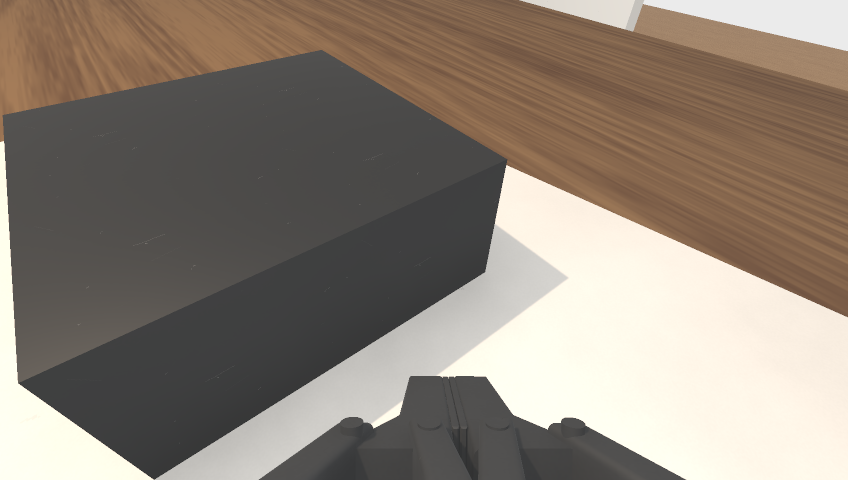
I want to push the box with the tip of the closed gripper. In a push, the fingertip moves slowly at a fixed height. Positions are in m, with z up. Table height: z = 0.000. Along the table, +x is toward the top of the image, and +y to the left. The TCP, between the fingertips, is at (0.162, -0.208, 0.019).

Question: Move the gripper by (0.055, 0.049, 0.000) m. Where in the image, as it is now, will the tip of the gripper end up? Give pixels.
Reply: (311, 267)

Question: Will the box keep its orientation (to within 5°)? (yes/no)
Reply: yes

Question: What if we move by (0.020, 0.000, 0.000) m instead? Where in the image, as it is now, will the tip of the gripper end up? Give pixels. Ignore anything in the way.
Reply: (444, 351)

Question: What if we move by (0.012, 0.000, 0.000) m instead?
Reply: (445, 376)

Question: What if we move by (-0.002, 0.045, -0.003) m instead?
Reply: (288, 423)

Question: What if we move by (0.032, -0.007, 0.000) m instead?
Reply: (464, 321)
